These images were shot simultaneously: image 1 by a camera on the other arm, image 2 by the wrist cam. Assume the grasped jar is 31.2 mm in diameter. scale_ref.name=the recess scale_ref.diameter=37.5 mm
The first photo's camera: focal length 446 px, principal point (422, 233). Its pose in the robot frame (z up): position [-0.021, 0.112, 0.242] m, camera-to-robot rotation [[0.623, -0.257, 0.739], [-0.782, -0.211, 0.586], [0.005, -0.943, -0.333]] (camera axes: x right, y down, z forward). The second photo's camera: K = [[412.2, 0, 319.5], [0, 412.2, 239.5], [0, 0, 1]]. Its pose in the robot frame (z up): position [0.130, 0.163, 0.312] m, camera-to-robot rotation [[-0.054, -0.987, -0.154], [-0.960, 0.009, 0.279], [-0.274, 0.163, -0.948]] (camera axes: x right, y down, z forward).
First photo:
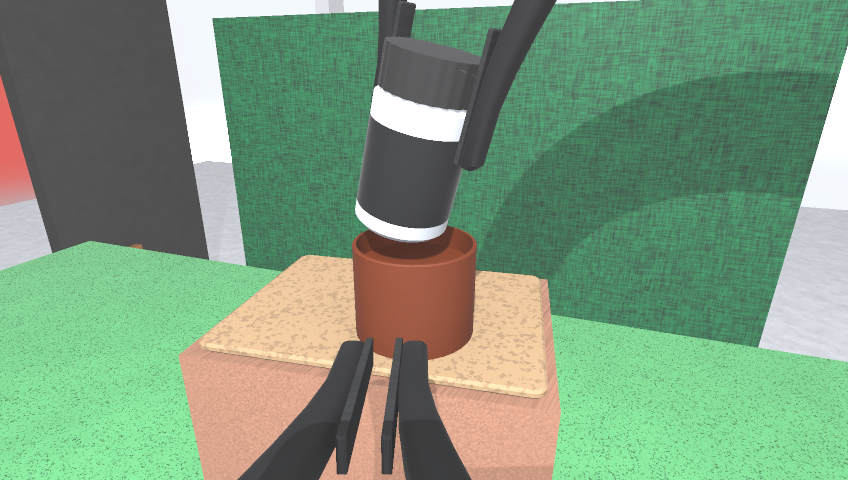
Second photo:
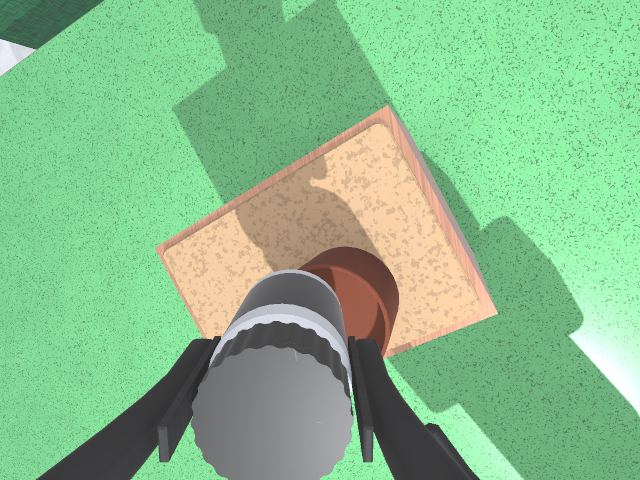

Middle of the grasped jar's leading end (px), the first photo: (400, 220)
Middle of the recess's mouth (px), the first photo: (414, 241)
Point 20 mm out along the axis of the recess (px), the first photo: (414, 179)
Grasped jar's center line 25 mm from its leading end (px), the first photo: (415, 151)
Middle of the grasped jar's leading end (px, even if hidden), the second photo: (292, 316)
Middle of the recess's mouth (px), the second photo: (326, 326)
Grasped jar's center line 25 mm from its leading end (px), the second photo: (285, 350)
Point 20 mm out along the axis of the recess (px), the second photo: (307, 352)
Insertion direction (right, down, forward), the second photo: [0.27, -0.16, 0.95]
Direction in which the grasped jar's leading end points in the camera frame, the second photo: [0.00, -0.17, 0.99]
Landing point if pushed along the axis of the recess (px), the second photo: (296, 312)
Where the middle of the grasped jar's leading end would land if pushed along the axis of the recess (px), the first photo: (400, 231)
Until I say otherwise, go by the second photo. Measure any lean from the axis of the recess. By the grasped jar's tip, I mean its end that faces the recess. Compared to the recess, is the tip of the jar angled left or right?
Left.
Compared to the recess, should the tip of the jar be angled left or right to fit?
Right.
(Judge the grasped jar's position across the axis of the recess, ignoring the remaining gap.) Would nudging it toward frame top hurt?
Yes
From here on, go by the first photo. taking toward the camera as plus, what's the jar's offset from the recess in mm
-9.5 mm
